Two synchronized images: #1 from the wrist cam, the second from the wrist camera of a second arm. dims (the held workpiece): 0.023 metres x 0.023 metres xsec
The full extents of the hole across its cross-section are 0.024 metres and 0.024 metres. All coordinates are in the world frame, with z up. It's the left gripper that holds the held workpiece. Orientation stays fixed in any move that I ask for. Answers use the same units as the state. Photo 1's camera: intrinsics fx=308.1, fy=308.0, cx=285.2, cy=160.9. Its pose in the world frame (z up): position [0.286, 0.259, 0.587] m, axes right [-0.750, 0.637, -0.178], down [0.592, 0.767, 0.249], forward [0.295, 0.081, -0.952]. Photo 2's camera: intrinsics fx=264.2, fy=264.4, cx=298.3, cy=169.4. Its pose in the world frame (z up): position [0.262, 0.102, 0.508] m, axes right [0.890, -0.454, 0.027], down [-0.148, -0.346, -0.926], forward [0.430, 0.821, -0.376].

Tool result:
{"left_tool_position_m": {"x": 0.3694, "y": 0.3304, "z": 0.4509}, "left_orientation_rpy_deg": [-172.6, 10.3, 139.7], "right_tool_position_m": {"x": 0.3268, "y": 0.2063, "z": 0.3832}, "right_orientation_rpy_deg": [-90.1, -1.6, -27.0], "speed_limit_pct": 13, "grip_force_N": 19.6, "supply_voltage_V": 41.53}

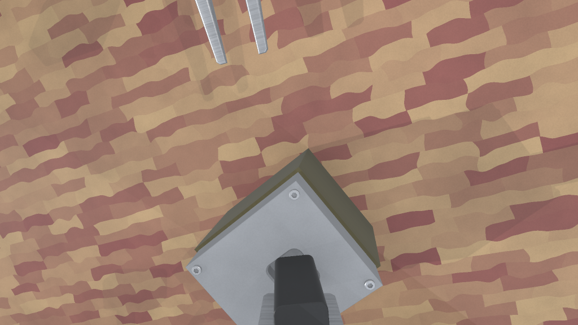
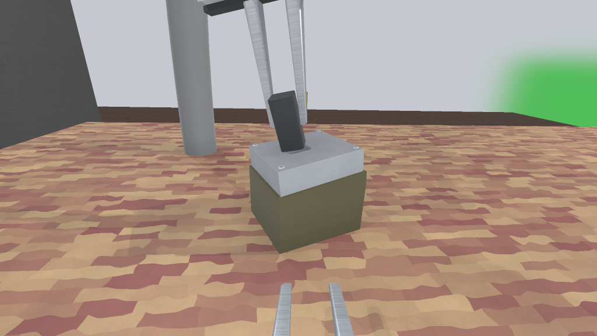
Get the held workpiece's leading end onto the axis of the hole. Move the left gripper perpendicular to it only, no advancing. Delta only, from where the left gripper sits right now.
{"x": 0.0018, "y": -0.0005, "z": 0.0002}
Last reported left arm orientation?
[-172.6, 10.3, 139.7]
